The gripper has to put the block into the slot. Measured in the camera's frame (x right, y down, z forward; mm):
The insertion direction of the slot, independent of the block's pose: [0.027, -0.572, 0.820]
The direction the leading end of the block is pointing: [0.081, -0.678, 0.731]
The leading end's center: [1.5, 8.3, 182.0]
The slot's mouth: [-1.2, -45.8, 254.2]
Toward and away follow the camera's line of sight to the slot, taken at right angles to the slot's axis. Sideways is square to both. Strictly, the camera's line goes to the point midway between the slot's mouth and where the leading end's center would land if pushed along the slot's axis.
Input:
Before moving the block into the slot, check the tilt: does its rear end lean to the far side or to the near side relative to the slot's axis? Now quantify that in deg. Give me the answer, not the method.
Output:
far side, 8°

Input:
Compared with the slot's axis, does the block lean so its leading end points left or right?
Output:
right

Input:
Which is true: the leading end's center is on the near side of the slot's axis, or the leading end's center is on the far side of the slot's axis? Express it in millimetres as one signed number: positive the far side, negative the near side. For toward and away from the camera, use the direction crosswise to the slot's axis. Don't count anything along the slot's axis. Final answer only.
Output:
3

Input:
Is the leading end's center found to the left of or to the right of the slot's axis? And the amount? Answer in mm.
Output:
right, 5 mm
